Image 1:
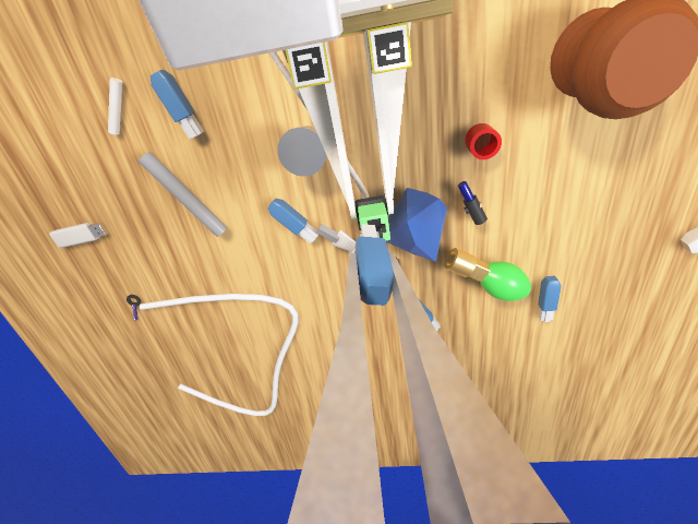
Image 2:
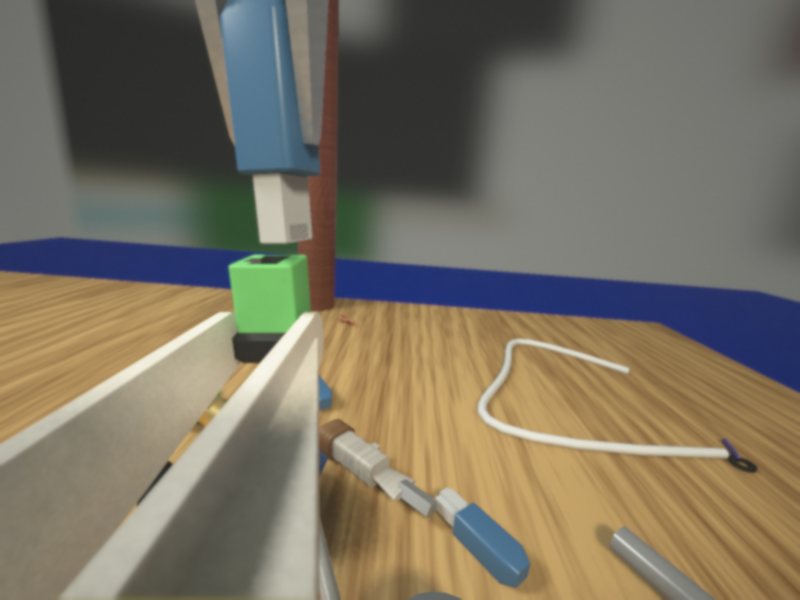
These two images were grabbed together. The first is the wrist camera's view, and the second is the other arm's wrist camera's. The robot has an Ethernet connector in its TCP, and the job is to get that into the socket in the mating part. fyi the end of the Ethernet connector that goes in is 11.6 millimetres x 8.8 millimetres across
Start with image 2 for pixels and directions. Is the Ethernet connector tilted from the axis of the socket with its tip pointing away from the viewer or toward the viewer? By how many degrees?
toward, 2°
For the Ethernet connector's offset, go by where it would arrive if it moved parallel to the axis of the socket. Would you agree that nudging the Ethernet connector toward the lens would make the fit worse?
Yes
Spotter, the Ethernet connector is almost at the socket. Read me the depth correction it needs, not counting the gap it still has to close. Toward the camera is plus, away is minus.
-1.8 mm
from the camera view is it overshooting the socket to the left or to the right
to the right
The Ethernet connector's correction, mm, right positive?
-4.3 mm
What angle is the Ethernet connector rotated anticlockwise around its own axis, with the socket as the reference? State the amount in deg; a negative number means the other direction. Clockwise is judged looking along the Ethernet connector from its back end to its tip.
-16
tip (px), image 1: [366, 234]
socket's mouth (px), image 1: [375, 229]
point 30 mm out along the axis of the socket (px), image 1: [380, 259]
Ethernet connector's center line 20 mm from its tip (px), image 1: [370, 255]
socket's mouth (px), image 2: [270, 259]
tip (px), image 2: [287, 241]
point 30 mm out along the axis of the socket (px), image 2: [256, 124]
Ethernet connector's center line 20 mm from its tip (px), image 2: [279, 151]
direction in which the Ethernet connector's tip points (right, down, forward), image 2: [0.02, 0.97, 0.25]
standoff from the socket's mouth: 4.5 mm
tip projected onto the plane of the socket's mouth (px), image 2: [289, 260]
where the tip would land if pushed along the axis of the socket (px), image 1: [366, 230]
